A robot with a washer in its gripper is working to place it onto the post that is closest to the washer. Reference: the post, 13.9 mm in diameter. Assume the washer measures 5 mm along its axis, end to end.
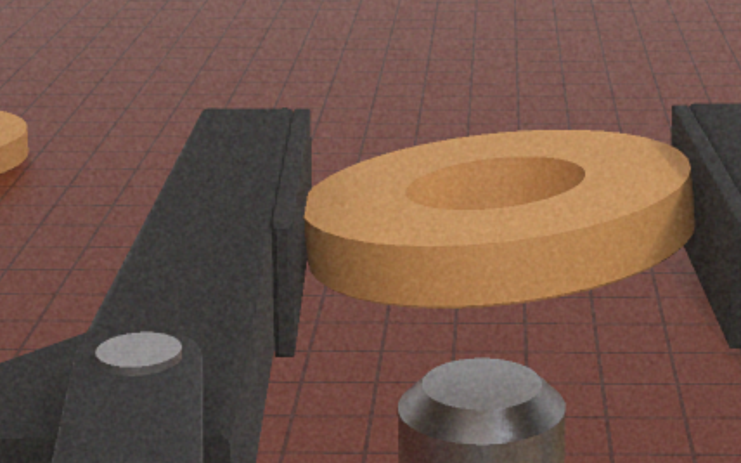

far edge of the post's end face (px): (482, 358)
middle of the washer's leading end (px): (501, 239)
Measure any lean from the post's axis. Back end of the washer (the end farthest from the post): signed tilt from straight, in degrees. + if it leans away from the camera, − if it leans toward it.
2°
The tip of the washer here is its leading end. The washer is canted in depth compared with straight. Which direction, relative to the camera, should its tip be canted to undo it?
Away from the camera
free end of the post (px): (481, 383)
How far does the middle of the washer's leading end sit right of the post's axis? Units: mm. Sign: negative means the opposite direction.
1.6
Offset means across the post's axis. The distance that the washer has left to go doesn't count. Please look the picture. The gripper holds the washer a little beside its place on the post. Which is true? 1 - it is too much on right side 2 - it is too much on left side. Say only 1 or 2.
1
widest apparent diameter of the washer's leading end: 389 px
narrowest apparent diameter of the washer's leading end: 120 px
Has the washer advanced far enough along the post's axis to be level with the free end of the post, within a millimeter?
no
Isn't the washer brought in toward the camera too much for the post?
No
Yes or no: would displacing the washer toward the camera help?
Yes
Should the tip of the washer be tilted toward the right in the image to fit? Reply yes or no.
no
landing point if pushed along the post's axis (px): (500, 378)
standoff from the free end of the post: 12.2 mm
